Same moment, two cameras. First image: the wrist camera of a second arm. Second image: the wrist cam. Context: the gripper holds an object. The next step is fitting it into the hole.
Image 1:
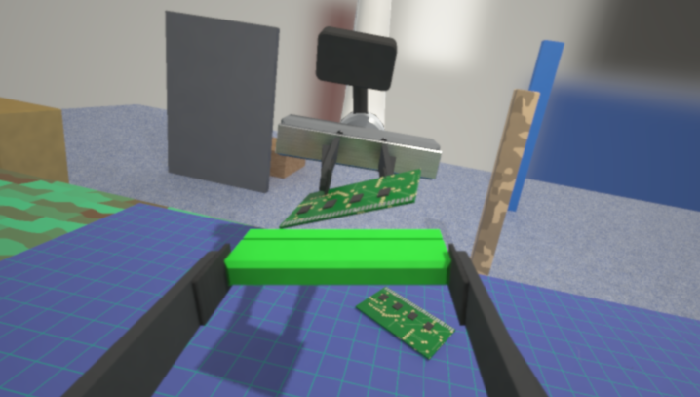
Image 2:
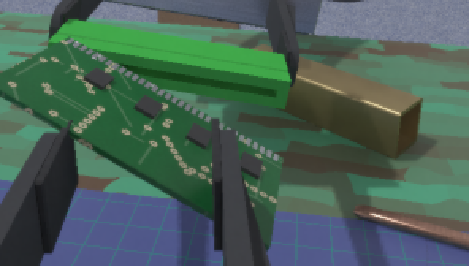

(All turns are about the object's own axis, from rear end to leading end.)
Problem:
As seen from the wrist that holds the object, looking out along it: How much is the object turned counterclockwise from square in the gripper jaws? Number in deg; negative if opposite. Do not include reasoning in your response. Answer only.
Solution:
-28

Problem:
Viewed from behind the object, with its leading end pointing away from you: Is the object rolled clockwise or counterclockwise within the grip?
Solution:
Clockwise

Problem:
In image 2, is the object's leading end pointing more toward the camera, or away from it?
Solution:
Away

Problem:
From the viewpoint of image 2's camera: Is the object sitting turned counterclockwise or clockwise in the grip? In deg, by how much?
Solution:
Clockwise, 28°

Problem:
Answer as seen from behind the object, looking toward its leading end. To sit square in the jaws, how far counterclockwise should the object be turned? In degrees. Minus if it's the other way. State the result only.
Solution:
28

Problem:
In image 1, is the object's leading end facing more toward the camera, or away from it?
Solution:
Toward
